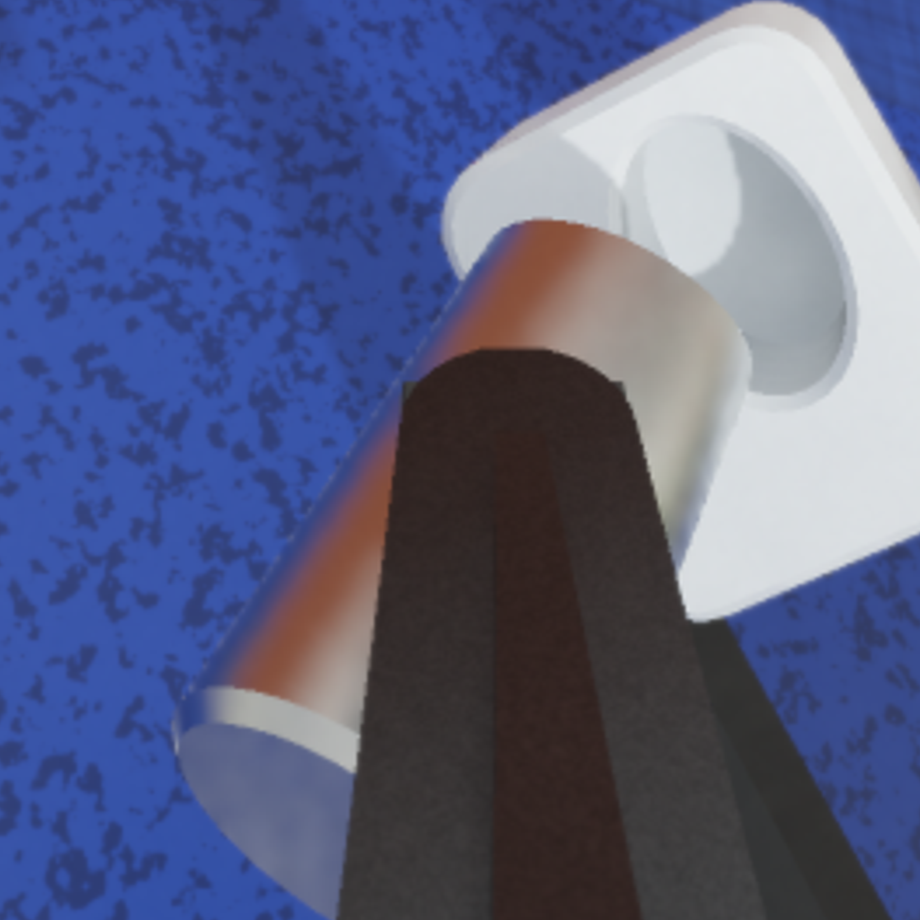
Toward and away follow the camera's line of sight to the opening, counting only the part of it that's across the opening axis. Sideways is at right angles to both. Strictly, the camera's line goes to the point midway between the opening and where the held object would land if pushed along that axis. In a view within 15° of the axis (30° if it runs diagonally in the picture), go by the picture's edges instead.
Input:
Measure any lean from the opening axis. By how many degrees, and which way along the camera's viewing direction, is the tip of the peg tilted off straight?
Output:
21° toward the camera
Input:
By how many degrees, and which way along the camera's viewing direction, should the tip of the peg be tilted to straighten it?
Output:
21° away from the camera
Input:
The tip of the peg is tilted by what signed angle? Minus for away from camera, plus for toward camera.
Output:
+21°
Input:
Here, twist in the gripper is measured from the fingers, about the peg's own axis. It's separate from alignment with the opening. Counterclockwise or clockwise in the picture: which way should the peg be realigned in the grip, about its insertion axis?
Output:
counterclockwise
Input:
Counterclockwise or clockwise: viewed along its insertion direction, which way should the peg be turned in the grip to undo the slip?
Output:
It should be turned counterclockwise in the grip.
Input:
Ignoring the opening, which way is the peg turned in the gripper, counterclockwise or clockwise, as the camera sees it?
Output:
It's turned clockwise in the gripper.
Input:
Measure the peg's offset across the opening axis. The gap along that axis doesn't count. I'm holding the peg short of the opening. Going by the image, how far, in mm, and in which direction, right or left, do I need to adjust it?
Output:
6.7 mm, right
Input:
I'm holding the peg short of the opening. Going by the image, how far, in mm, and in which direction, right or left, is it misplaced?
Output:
6.7 mm, left
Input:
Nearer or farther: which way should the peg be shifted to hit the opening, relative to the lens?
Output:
Nearer
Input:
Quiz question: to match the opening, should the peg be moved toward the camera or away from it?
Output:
Toward it
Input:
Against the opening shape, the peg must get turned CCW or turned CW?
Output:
CW
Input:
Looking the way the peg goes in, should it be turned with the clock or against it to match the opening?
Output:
With it
